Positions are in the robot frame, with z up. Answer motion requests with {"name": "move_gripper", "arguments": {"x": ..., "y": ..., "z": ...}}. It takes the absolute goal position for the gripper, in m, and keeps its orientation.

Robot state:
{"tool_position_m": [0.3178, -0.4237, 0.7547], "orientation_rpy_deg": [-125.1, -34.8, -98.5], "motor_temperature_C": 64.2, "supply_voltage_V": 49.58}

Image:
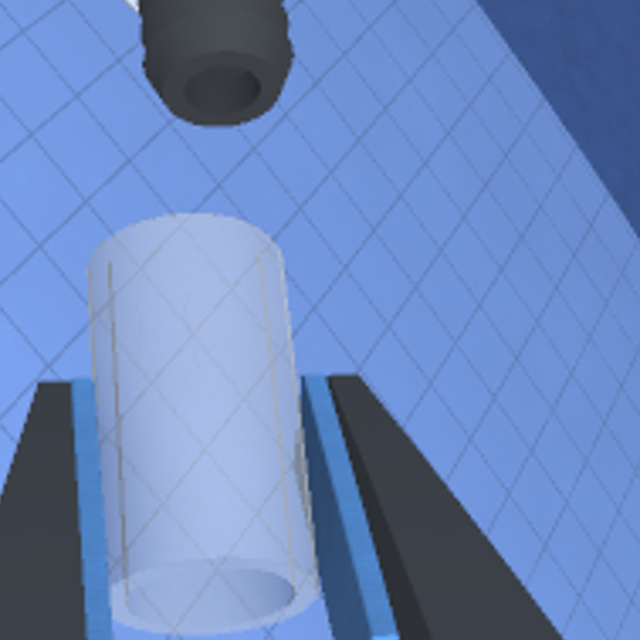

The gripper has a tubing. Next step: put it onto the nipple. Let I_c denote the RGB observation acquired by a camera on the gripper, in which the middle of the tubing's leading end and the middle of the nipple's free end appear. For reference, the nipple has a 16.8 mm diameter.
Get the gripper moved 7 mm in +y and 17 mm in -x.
{"name": "move_gripper", "arguments": {"x": 0.3008, "y": -0.4167, "z": 0.7547}}
